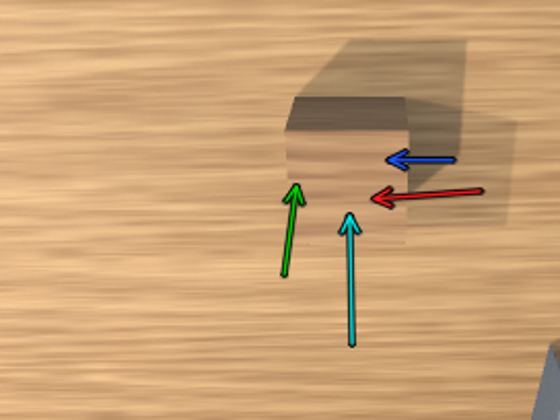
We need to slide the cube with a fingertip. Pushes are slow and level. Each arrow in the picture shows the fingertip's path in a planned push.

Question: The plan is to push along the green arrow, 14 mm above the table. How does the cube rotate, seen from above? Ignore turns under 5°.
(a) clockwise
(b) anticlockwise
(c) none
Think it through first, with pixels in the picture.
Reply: The push goes from (284, 275) to (296, 186).
In the picture, it goes mostly up.
The center of mass is at (349, 169). Projected to the push's height, it's at (349, 164).
The push's line passes left of the center of mass.
Pushing up, left of the center of mass, turns it clockwise.
Answer: a
